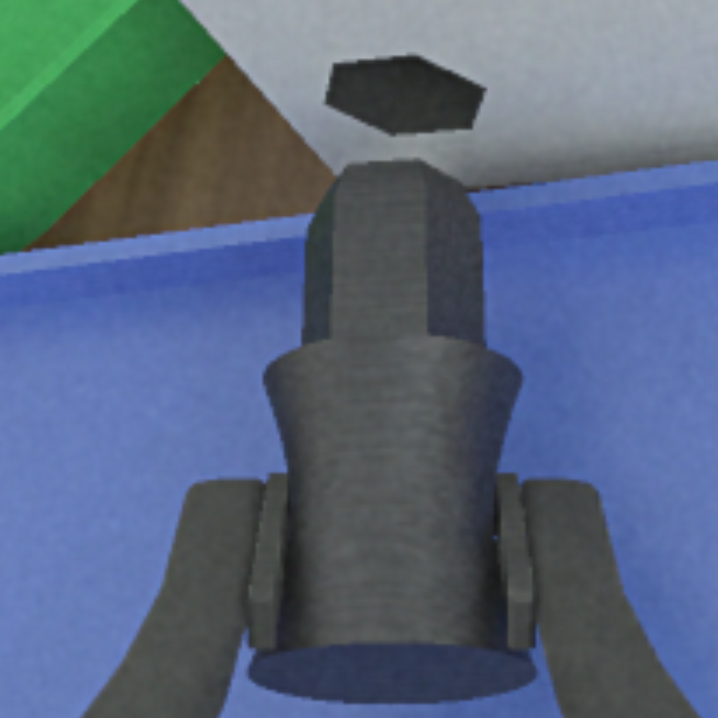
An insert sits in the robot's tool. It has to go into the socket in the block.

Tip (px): (393, 187)
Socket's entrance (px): (403, 96)
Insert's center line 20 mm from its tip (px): (392, 385)
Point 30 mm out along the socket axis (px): (371, 379)

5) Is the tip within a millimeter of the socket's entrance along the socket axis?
No
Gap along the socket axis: 10.4 mm
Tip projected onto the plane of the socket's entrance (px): (403, 96)
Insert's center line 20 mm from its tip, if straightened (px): (370, 383)
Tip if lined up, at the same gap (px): (393, 187)

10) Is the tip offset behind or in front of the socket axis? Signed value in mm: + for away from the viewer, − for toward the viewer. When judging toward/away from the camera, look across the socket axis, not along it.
0.0

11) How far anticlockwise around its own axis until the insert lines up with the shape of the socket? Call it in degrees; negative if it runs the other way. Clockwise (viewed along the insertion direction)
13

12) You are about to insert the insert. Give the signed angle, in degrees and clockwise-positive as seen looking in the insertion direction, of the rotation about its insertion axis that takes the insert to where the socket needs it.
-13°

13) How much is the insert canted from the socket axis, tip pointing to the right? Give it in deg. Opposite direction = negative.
-6
